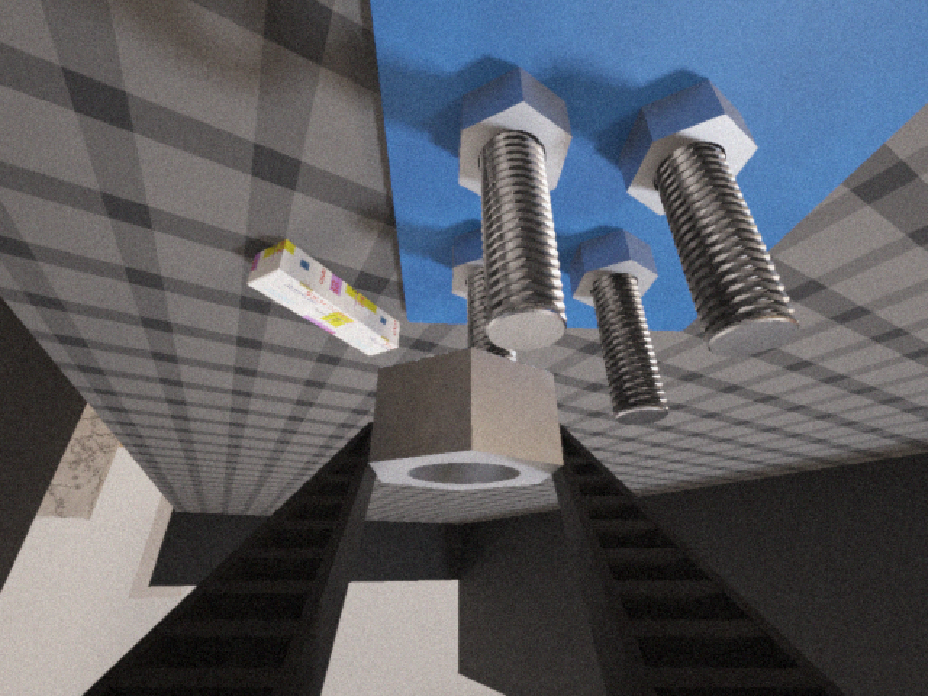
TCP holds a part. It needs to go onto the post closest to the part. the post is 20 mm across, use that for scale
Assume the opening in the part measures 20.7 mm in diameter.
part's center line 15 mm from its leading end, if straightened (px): (463, 463)
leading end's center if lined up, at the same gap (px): (531, 400)
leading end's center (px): (463, 388)
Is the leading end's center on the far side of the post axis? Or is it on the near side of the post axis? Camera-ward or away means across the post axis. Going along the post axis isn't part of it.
near side
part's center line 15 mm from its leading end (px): (463, 463)
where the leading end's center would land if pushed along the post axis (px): (463, 317)
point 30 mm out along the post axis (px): (536, 460)
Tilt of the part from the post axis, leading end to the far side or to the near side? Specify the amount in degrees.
0.0°
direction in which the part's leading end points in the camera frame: [0.00, -0.89, 0.47]
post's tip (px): (526, 333)
